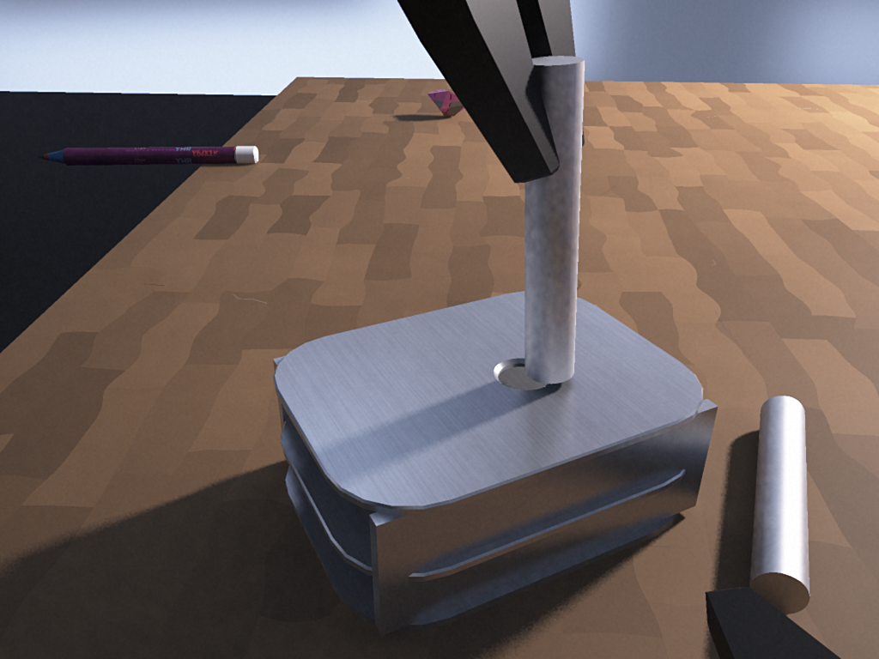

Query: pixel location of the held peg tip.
[549, 370]

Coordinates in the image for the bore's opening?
[523, 373]

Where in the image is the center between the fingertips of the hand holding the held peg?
[552, 166]

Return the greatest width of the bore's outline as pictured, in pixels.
51 px

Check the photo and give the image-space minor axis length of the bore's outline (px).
27 px

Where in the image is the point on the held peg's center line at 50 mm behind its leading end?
[553, 135]

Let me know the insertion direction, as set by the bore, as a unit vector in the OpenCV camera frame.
[0.00, 0.87, 0.49]

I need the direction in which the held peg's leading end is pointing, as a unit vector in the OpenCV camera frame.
[0.05, 0.88, 0.46]

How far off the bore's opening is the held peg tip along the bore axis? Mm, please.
1.4 mm

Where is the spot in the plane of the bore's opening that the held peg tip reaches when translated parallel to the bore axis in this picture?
[548, 376]

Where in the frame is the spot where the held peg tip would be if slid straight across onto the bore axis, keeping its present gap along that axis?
[524, 368]

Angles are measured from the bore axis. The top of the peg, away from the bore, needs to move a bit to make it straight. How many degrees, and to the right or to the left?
3.6° to the right

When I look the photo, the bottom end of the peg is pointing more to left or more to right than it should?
right

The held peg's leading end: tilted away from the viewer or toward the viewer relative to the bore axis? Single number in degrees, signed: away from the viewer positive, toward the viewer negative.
-1.0

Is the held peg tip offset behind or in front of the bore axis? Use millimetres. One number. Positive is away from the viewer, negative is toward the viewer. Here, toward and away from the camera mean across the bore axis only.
-0.2

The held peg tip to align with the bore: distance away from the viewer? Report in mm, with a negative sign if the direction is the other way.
+0.2

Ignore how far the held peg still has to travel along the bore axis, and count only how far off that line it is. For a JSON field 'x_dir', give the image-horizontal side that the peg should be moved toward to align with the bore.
left

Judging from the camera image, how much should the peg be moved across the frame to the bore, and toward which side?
5.4 mm toward the left

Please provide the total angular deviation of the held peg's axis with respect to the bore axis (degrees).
3.7 degrees
